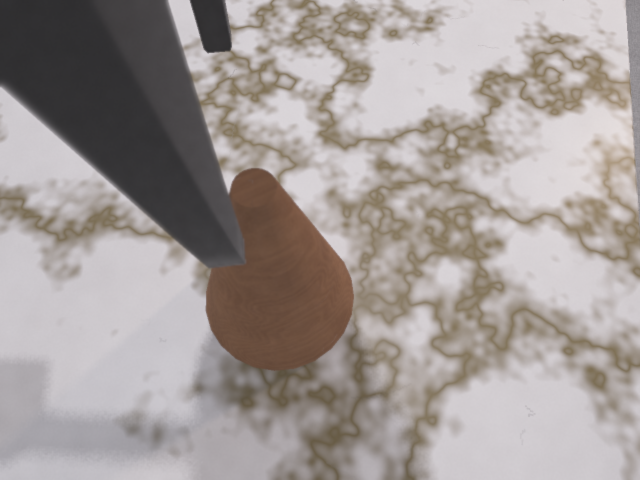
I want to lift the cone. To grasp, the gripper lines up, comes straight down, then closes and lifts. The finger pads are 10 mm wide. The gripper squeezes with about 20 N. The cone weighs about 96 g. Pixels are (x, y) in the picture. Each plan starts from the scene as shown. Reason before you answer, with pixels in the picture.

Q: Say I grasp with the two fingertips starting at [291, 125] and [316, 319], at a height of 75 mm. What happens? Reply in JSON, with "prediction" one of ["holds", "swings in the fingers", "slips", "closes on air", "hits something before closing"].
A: Way in: clear.
The fingers overlap it by 13 mm from their tips.
They meet a corner or a slope.
That's too steep for friction to hold.
Answer: {"prediction": "slips"}

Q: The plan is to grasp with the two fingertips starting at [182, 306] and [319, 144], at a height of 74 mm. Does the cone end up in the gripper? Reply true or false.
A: Way in: clear.
The fingers overlap it by 22 mm from their tips.
Width at the pads: 26 mm
Once gripped, the pads press on it about 15° from head-on.
Weight: about 96 g
Center of mass: [274, 272], 2 mm horizontally from the middle of where it's gripped
The pads can hold that.
Answer: true
